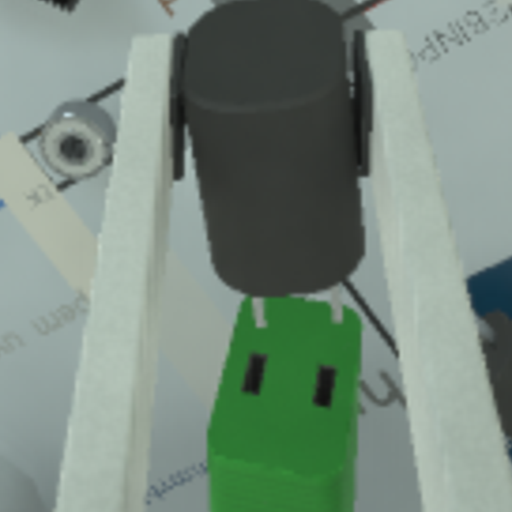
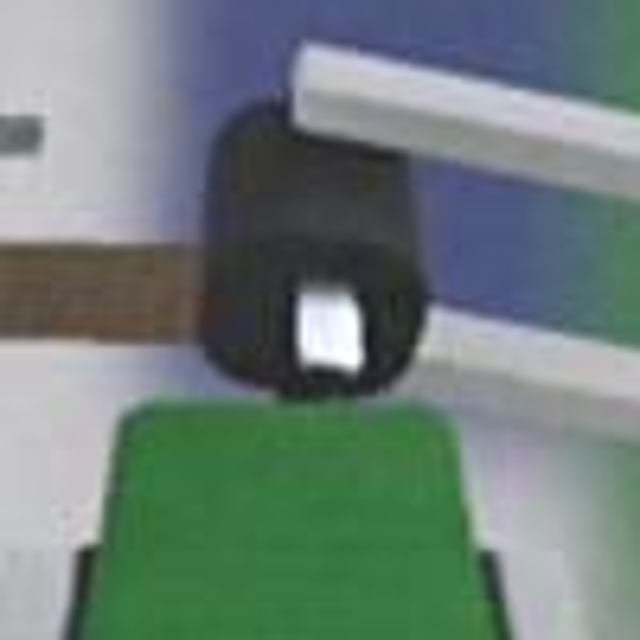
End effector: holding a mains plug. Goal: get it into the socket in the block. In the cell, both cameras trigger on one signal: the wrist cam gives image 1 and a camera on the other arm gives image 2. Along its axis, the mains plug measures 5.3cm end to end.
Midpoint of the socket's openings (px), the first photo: [289, 379]
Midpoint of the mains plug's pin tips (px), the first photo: [299, 310]
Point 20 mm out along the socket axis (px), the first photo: [289, 298]
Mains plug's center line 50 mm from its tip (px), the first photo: [264, 61]
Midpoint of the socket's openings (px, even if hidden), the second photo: [290, 504]
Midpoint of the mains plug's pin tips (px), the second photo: [317, 411]
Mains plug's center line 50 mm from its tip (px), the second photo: [306, 187]
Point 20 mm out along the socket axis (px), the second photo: [288, 401]
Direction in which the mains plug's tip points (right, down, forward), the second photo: [0.00, 0.51, -0.86]
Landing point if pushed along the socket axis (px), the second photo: [322, 523]
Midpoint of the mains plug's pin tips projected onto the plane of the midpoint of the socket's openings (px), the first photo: [298, 398]

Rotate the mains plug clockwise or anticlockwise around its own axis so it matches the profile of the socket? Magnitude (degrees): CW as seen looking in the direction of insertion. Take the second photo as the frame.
Clockwise, 11 deg

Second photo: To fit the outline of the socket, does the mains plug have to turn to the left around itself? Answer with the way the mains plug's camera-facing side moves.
Yes

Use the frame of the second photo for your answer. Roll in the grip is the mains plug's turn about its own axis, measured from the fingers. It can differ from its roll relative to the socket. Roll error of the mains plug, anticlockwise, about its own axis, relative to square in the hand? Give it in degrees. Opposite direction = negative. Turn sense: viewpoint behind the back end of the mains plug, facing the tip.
-2

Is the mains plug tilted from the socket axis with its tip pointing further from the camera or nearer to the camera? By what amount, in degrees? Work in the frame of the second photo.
Further, 6 deg

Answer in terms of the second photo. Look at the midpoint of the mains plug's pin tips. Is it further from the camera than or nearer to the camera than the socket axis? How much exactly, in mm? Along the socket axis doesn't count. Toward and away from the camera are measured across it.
Further, 2.4 mm

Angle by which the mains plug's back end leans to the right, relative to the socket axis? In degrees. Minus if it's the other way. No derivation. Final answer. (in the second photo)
0
